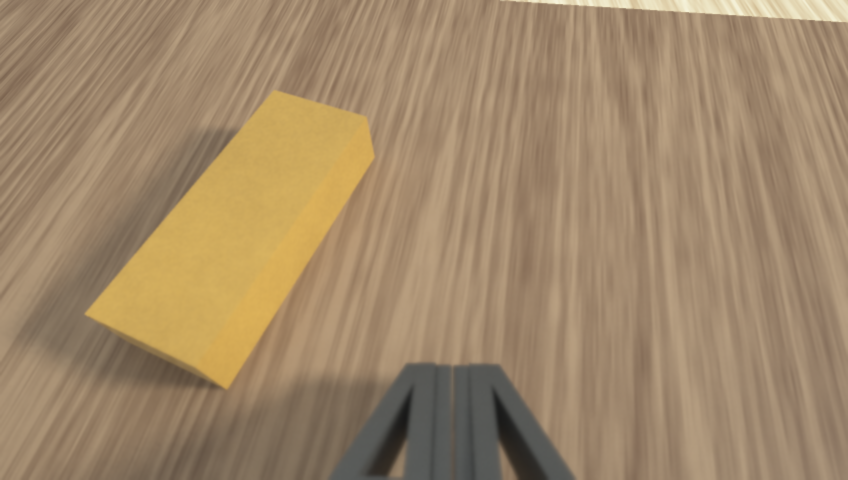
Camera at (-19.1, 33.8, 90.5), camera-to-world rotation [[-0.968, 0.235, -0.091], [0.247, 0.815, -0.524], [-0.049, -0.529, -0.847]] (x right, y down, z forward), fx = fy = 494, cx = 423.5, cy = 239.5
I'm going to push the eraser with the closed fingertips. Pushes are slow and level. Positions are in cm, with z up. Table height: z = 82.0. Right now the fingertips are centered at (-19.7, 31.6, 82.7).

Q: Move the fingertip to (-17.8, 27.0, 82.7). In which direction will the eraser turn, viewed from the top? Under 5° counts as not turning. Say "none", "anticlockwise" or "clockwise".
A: anticlockwise

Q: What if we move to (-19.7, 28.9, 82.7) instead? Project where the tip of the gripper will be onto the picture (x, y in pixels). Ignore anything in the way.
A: (411, 239)
